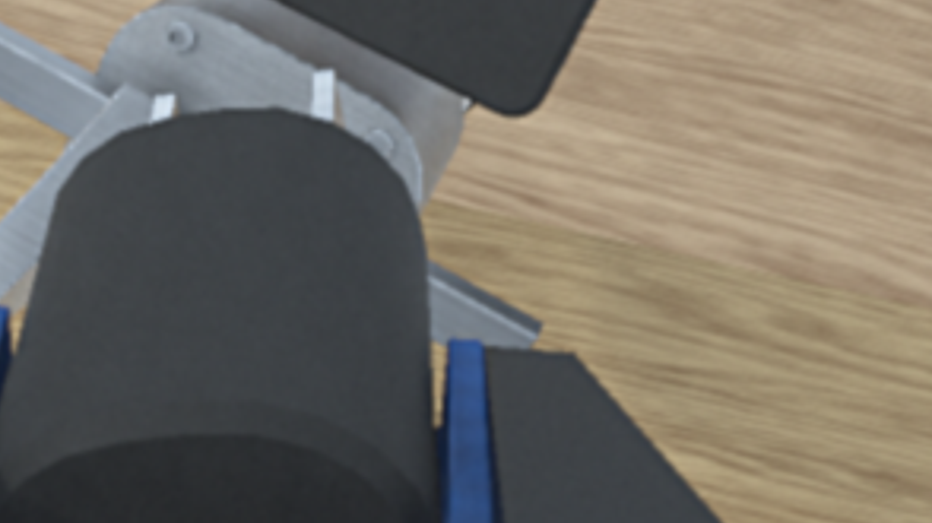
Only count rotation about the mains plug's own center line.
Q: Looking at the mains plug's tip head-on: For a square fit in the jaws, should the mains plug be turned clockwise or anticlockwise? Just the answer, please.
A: anticlockwise
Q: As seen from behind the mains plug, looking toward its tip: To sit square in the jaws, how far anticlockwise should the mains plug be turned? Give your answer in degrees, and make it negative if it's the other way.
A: -13.5
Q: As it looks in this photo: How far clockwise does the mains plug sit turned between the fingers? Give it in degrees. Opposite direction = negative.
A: -13.5
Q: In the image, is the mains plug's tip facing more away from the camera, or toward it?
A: away
